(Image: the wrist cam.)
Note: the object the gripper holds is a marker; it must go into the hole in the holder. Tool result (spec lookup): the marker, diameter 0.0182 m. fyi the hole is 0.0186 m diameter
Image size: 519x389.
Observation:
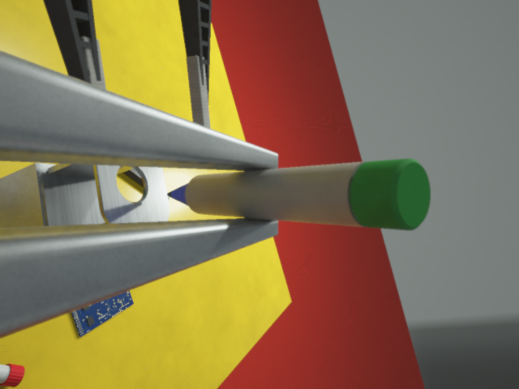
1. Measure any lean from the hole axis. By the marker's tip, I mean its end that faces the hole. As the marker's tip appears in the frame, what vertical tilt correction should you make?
Tip tilted down
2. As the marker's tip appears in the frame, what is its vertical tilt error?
Tip tilted up
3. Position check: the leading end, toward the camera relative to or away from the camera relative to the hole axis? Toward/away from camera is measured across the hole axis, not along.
away
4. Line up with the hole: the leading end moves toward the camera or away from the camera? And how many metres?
toward, 0.0142 m
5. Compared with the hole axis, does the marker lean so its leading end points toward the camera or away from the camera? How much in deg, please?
away, 26 degrees
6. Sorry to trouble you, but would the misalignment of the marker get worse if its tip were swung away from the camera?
Yes
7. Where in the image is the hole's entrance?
(133, 183)
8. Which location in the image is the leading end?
(168, 194)
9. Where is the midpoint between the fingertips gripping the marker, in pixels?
(265, 194)
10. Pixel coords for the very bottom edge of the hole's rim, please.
(139, 200)
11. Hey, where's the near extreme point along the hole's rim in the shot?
(119, 186)
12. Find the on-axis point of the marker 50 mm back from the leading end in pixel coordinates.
(221, 194)
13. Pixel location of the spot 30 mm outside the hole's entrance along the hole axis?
(179, 167)
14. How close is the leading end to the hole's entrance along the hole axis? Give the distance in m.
0.0068 m
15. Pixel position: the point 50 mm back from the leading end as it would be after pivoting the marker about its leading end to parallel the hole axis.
(249, 169)
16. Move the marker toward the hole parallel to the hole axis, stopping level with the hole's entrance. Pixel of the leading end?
(158, 197)
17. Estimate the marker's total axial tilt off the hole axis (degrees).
26 degrees
